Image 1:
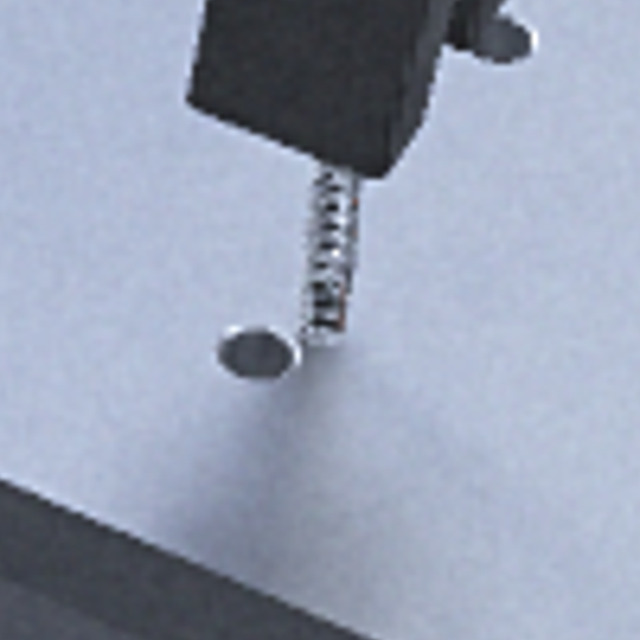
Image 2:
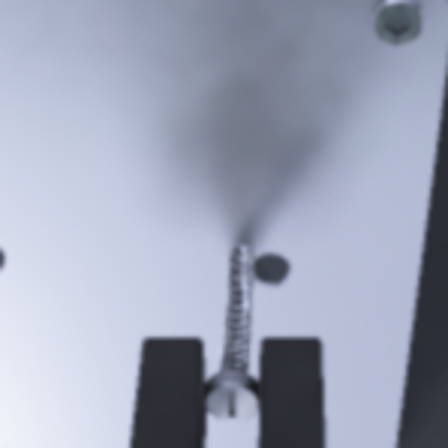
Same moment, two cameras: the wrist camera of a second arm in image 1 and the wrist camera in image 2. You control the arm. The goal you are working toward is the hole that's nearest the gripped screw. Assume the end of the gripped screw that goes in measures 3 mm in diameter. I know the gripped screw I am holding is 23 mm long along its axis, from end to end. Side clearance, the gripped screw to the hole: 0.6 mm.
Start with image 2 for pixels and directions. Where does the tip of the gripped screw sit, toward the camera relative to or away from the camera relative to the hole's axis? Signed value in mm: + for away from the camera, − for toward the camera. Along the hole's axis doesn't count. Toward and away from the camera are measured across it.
-2
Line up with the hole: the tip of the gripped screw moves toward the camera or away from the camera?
Away
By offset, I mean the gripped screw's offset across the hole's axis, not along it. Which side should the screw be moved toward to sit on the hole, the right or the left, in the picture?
right
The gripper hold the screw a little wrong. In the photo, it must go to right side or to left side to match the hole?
Right side
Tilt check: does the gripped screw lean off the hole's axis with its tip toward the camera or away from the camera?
Toward
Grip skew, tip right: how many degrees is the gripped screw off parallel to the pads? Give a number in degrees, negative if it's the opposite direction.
1
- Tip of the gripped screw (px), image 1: (320, 329)
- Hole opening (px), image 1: (257, 351)
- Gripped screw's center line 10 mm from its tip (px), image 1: (335, 193)
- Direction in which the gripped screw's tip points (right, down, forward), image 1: [0.08, 0.66, 0.75]
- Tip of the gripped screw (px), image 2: (242, 253)
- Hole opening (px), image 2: (271, 270)
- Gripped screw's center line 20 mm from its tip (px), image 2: (233, 380)
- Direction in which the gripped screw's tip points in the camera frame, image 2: [0.03, -0.72, 0.69]
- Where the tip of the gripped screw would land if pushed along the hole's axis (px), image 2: (242, 252)
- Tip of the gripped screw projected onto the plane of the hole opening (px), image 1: (320, 332)
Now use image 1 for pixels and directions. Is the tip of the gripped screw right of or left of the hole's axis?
Right
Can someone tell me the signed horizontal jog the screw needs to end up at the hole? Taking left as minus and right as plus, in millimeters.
-3 mm
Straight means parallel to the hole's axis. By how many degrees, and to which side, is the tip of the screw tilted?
4° to the right
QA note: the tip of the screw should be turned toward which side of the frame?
Left
